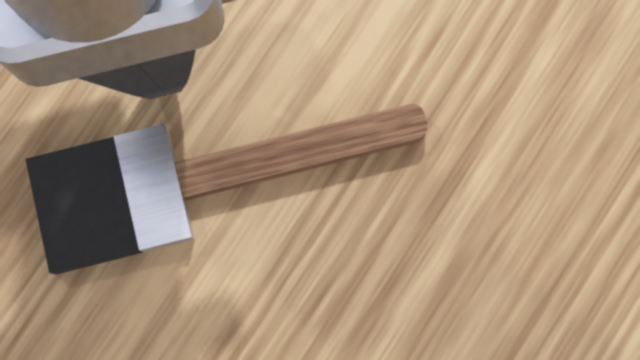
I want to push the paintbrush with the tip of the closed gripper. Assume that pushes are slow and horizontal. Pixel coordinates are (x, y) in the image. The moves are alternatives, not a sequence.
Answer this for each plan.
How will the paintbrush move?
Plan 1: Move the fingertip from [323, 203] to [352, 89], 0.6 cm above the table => It slides, and turns counterclockwise by about 20° (seen from above).
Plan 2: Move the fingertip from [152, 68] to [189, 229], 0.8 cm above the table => It slides, and turns counterclockwise by about 15° (seen from above).
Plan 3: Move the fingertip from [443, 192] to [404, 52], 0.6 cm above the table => It slides, and turns counterclockwise by about 20° (seen from above).
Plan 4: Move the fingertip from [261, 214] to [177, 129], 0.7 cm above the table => It slides, and turns counterclockwise by about 25° (seen from above).
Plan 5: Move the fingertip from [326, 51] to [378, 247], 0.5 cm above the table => It slides, and turns clockwise by about 30° (seen from above).
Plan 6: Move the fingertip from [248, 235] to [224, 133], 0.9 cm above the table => It slides, and turns counterclockwise by about 20° (seen from above).
